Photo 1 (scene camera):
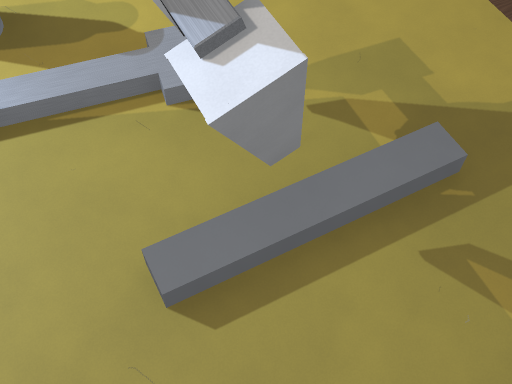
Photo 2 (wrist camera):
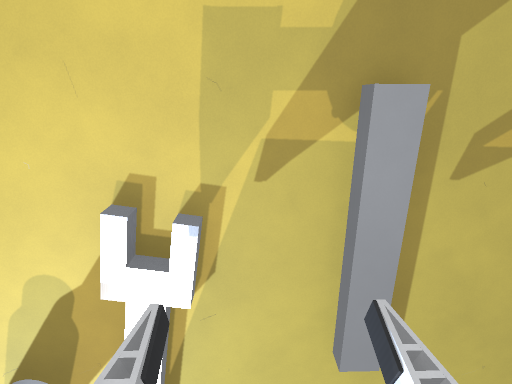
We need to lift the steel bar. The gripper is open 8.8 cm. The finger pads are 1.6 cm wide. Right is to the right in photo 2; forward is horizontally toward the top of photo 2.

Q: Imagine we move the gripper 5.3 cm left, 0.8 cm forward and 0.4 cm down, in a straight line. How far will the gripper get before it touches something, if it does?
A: All the way

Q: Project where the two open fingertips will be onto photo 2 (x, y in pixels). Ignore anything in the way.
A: [44, 294] and [248, 290]

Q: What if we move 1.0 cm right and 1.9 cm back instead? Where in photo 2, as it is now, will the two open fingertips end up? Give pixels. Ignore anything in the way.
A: [192, 347] and [384, 343]

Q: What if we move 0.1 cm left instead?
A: [163, 313] and [364, 309]

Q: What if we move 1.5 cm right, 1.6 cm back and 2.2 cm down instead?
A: [209, 307] and [374, 304]
